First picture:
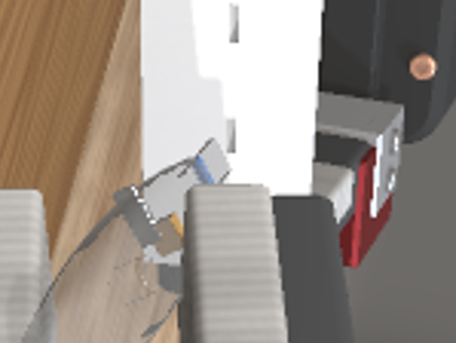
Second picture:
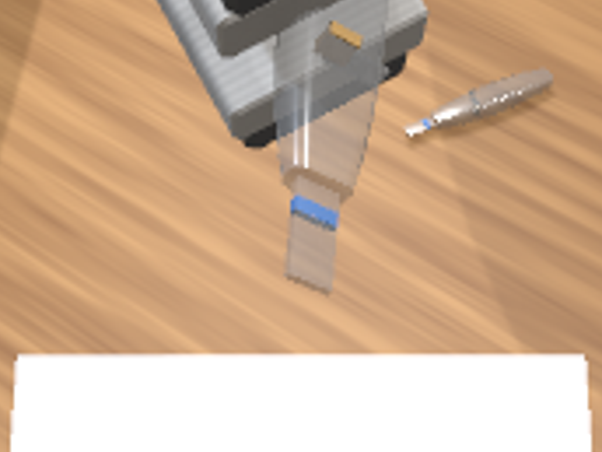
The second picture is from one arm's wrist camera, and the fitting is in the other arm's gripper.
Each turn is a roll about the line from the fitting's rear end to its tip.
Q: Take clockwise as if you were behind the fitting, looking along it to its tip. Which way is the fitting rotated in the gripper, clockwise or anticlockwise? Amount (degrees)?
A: 30.2° anticlockwise
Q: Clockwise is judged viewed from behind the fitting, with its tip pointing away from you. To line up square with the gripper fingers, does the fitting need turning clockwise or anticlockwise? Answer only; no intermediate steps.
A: clockwise
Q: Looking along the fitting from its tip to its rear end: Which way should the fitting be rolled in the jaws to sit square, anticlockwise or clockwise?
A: anticlockwise
